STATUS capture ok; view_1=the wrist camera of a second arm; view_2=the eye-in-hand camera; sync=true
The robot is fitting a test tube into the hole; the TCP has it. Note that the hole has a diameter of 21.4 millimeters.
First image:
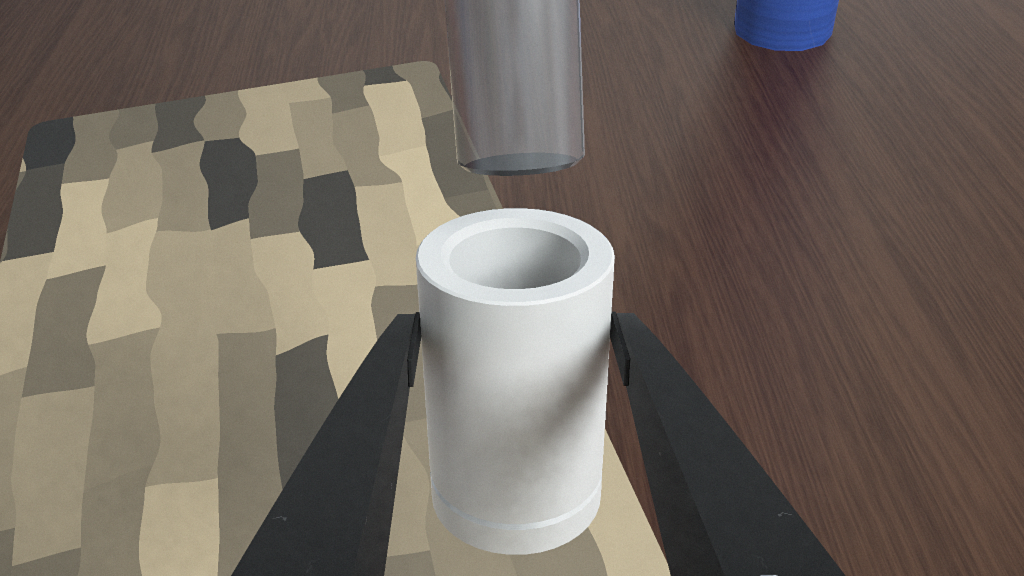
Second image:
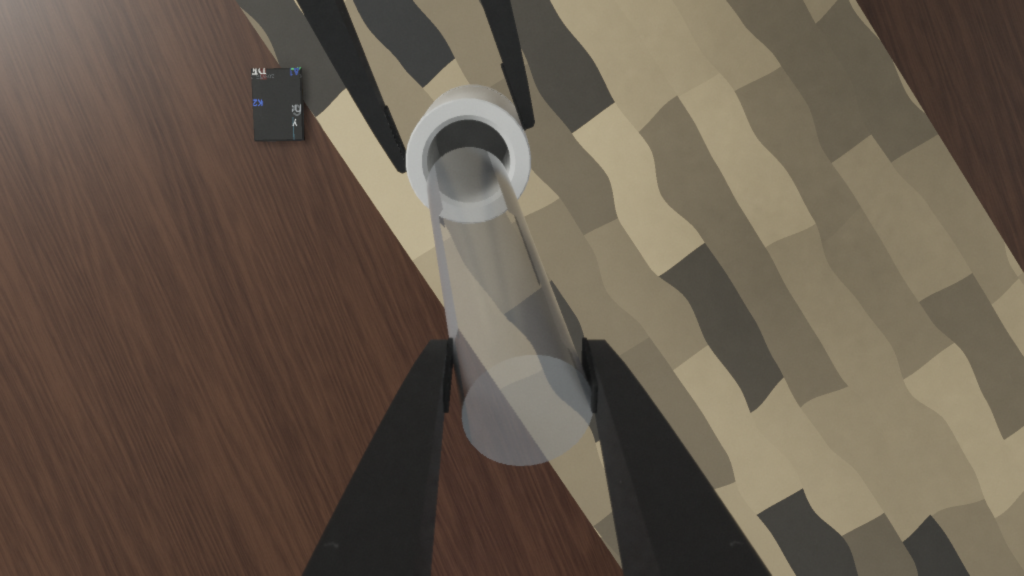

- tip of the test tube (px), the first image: (521, 163)
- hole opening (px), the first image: (515, 251)
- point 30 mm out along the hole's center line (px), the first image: (514, 69)
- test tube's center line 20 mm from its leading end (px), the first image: (513, 31)
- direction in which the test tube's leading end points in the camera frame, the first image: [0.06, 0.95, 0.32]
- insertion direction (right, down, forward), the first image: [0.01, 0.86, 0.52]
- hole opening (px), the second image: (468, 162)
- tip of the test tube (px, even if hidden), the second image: (467, 185)
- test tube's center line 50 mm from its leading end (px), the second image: (491, 276)
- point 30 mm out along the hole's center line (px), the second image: (465, 182)
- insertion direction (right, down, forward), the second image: [-0.02, -0.28, 0.96]
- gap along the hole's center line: 13.8 mm
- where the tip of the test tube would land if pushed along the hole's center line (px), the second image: (469, 176)
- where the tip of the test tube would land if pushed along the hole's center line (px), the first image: (521, 240)
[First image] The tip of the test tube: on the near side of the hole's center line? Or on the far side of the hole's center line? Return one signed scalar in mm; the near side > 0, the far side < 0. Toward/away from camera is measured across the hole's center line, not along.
-3.4
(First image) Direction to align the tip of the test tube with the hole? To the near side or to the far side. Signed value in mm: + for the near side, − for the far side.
3.4
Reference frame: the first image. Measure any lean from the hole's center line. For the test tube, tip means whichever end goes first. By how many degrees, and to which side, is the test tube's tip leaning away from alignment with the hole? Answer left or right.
3.1 degrees, right
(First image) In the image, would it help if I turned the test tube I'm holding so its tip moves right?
No
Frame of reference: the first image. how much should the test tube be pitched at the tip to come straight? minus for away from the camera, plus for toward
-12.4°
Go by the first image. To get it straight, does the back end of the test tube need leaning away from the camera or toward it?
Toward the camera
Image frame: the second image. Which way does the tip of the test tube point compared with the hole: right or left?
Left
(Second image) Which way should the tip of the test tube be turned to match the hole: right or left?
Right
